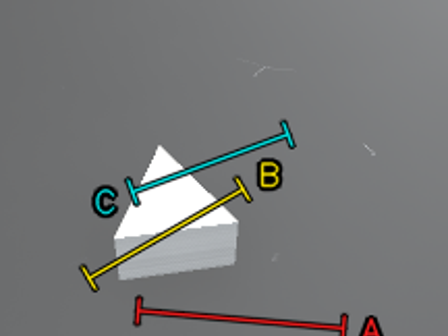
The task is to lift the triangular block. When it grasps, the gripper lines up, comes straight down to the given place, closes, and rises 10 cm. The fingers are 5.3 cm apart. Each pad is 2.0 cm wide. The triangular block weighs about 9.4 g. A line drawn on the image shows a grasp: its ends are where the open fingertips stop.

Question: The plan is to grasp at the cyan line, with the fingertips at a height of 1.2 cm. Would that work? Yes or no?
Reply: No
